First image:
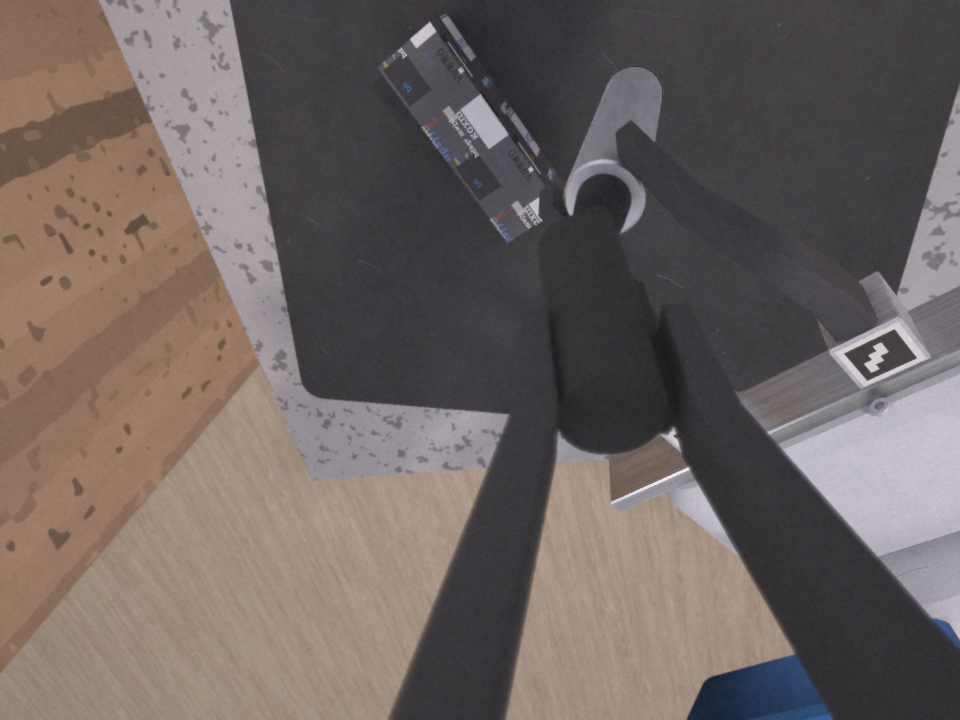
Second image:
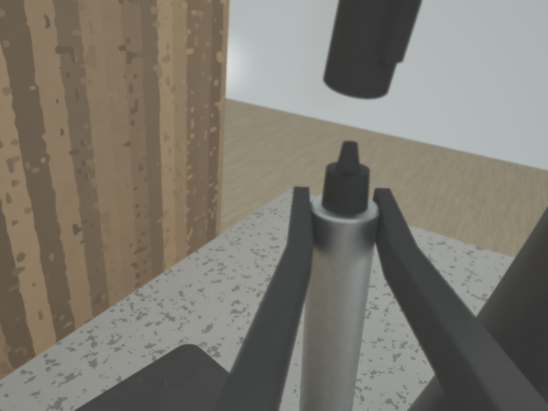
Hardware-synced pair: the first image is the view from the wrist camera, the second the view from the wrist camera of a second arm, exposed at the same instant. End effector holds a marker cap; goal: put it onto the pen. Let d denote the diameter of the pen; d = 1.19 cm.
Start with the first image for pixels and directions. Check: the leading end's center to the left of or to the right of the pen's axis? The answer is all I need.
left
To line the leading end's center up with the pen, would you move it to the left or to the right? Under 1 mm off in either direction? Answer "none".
right
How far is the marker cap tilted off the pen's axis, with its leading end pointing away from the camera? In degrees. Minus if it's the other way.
-3
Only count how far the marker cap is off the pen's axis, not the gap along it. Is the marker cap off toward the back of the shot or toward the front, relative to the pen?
Toward the front
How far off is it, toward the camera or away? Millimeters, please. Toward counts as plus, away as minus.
+1.7 mm
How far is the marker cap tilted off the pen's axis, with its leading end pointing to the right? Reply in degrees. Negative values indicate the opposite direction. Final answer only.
-15
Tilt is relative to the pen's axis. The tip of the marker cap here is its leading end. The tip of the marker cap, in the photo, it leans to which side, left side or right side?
left
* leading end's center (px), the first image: (579, 250)
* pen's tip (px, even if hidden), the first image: (594, 231)
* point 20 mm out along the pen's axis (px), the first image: (581, 278)
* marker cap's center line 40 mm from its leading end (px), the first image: (609, 401)
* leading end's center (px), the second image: (355, 85)
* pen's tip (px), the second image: (350, 142)
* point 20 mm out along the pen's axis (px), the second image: (358, 53)
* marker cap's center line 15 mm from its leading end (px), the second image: (372, 16)
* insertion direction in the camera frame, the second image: [-0.01, 0.90, 0.43]
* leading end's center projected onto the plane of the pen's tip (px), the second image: (350, 139)
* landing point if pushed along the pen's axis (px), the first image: (588, 221)
